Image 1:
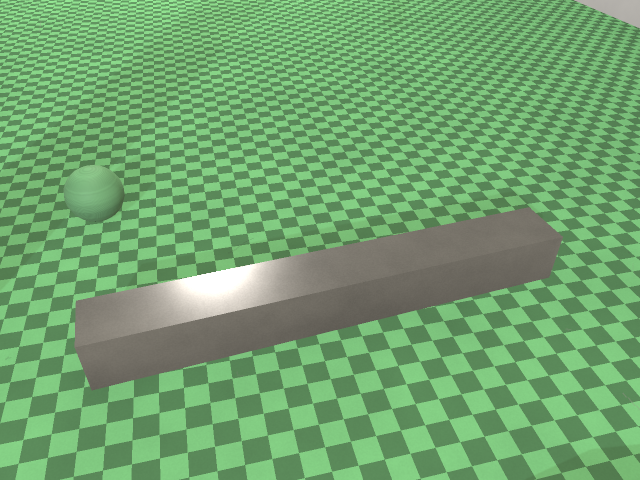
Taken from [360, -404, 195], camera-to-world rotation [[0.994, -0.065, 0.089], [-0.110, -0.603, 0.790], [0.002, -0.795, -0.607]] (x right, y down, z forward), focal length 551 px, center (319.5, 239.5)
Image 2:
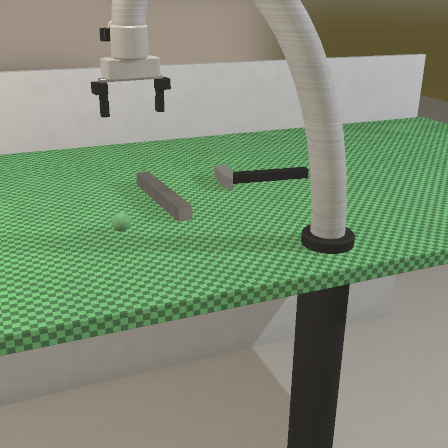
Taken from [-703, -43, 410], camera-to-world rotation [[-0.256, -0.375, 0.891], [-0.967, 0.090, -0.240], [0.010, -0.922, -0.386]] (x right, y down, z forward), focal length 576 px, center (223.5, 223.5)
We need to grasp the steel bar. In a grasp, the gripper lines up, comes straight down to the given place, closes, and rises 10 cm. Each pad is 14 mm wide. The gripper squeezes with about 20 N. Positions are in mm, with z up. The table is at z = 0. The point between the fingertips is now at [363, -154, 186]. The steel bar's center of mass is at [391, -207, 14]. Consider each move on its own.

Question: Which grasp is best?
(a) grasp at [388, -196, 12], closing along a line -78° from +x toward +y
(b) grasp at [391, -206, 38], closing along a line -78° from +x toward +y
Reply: (a)
